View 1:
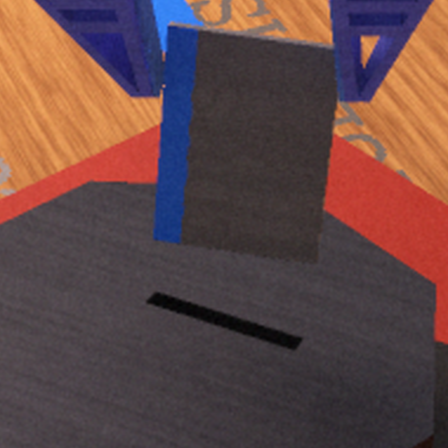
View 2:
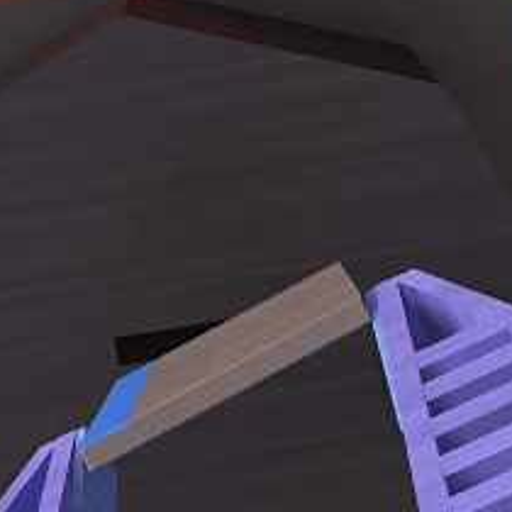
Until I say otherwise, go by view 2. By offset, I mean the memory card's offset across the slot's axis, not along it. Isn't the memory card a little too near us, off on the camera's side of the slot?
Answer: Yes
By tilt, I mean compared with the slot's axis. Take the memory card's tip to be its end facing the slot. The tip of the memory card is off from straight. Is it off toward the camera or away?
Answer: away
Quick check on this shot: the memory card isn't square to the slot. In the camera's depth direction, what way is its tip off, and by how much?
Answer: Away from the camera, 13°
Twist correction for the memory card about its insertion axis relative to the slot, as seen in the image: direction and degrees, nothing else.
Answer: clockwise 18°
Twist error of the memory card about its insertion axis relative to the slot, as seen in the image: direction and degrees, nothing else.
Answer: counterclockwise 18°
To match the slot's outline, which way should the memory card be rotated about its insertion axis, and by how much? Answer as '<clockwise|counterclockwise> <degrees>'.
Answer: clockwise 18
